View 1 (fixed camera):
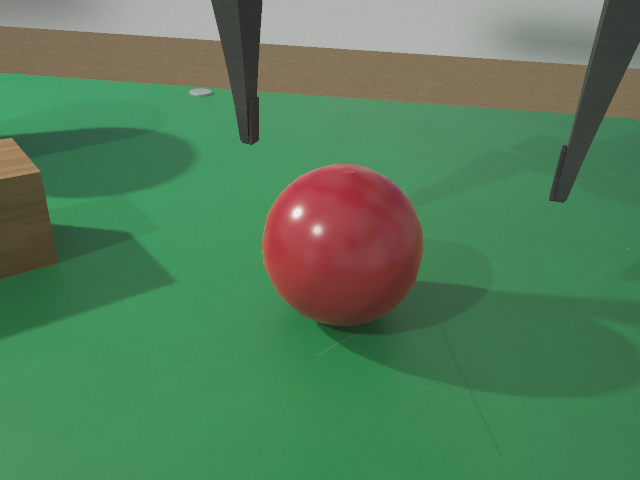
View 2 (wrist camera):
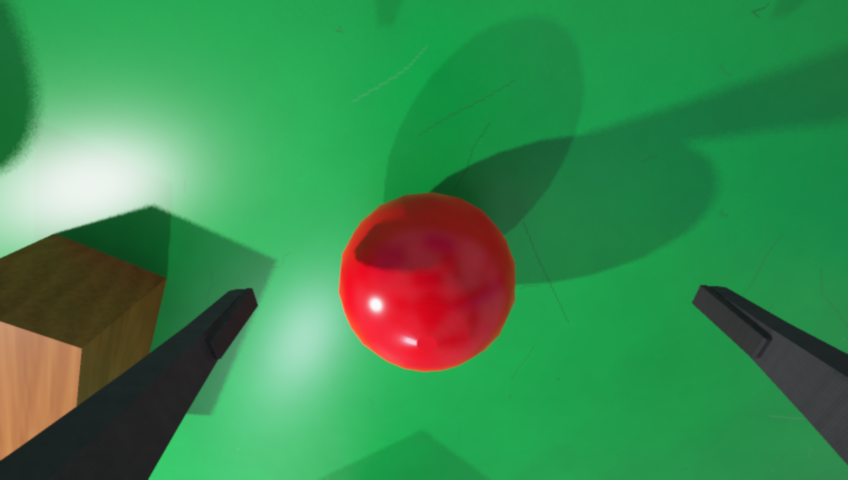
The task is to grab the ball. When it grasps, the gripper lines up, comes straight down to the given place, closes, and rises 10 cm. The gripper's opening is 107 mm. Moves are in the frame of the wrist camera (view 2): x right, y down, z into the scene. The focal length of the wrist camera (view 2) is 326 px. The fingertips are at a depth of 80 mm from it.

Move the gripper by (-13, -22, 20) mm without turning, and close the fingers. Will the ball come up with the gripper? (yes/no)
no

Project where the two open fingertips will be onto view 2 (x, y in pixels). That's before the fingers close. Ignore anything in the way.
(247, 213) and (597, 209)

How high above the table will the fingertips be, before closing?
28 mm
